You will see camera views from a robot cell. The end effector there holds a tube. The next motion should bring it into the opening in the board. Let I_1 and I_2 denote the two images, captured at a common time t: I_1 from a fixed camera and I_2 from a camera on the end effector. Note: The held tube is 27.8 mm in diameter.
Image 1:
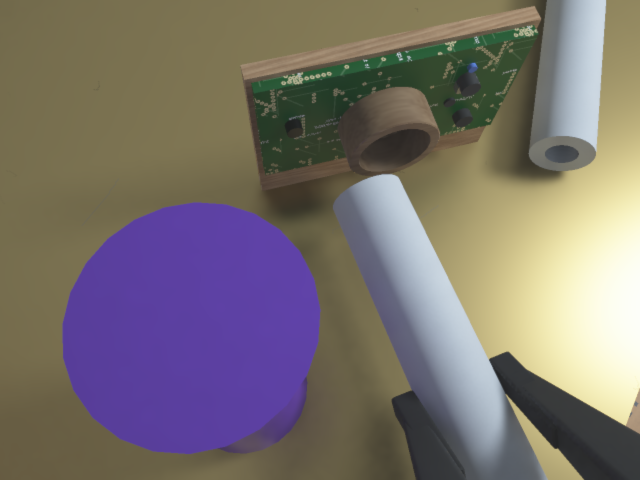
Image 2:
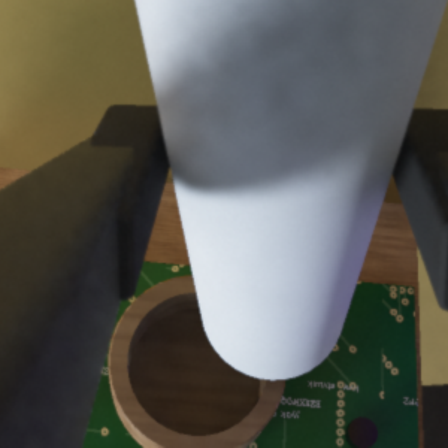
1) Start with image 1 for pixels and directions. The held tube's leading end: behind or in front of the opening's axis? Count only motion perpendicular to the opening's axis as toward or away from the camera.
Behind
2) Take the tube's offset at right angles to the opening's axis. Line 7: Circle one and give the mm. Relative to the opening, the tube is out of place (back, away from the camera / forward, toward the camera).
Back, away from the camera, 5.7 mm
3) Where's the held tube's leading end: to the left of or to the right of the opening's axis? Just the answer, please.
Left
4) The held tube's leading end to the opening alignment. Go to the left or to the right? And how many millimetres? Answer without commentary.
15.6 mm right
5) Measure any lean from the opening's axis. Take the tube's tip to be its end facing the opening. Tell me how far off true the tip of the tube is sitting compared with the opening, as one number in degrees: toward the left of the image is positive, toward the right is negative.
6°
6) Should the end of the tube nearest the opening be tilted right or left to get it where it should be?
right
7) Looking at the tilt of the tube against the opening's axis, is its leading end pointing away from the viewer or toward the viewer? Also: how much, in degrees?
1° toward
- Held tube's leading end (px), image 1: x=366, y=195
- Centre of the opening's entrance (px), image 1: x=394, y=151
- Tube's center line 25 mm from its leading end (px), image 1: x=392, y=251
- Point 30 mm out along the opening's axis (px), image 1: x=420, y=221
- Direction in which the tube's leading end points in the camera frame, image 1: [-0.36, -0.87, 0.35]
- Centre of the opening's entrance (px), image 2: x=197, y=361
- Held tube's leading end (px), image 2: x=272, y=307
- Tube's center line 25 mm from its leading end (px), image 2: x=273, y=269
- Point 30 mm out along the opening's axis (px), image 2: x=205, y=326
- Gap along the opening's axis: 10.5 mm
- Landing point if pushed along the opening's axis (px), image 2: x=266, y=320
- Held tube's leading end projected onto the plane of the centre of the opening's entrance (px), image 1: x=358, y=171
